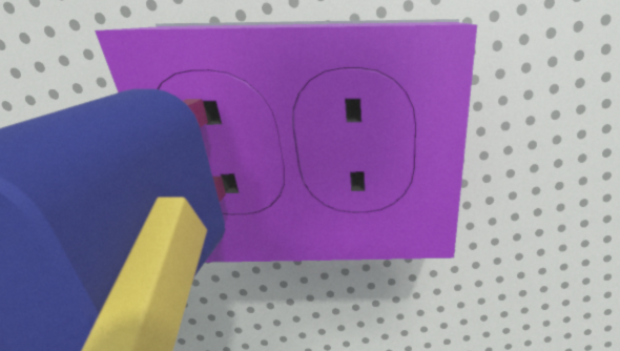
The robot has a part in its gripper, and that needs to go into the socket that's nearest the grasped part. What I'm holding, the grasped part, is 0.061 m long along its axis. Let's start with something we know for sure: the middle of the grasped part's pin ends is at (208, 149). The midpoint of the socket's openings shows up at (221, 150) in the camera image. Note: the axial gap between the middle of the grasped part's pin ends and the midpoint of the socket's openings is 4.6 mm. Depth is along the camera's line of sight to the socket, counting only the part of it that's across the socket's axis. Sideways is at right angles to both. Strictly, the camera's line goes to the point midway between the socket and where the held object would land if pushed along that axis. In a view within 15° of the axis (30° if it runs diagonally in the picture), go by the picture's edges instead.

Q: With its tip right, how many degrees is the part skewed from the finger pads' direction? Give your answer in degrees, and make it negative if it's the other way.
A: 0.0
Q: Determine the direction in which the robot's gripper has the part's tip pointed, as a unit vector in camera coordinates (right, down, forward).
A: [-0.01, -0.50, 0.87]
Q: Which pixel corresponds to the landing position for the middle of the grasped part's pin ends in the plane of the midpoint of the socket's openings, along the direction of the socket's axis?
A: (215, 144)
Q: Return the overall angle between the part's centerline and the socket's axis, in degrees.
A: 0.0°
